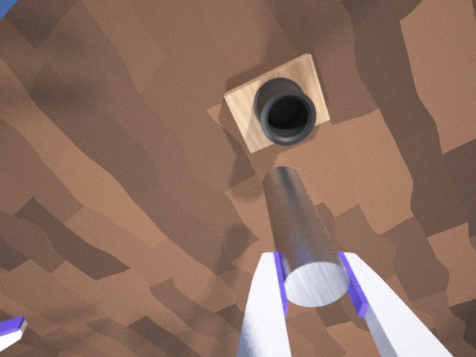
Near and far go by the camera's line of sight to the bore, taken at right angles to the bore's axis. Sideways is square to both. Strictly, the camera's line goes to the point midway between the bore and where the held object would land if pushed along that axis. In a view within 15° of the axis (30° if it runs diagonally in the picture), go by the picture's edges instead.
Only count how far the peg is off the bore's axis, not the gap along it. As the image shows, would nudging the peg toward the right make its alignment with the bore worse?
No

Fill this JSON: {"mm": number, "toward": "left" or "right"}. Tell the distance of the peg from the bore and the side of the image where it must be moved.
{"mm": 19.6, "toward": "right"}

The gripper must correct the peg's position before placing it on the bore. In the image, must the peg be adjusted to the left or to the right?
To the right

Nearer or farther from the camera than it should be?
farther

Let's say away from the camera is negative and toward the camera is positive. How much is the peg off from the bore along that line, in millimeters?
-33.8 mm
